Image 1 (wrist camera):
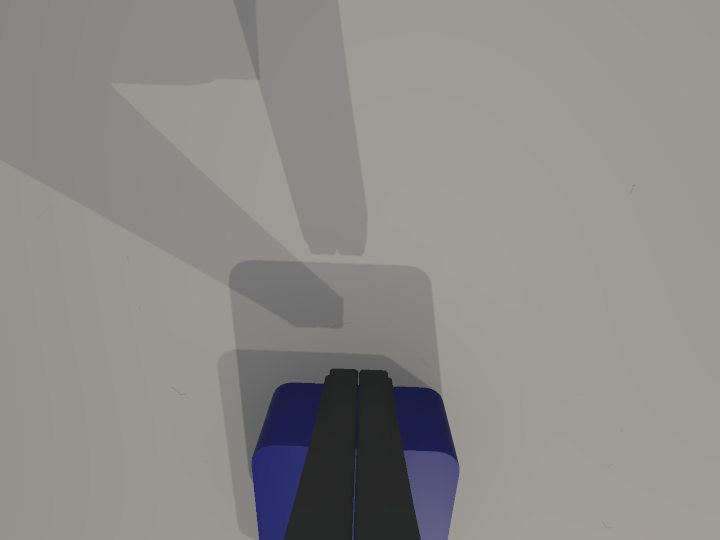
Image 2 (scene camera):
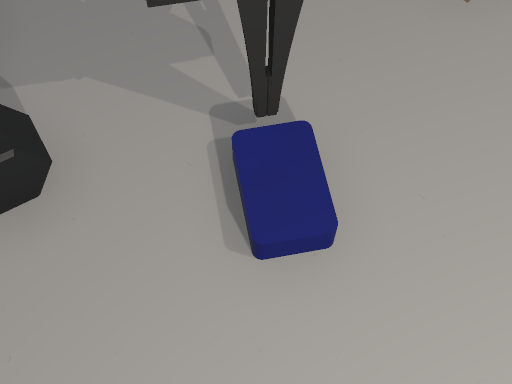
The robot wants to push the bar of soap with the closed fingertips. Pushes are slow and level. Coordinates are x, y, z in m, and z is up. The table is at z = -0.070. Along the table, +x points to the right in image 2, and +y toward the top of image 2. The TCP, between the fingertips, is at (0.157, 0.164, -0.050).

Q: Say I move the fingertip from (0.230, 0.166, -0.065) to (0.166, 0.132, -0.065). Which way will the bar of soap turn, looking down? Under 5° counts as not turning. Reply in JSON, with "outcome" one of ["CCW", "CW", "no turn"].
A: {"outcome": "CCW"}
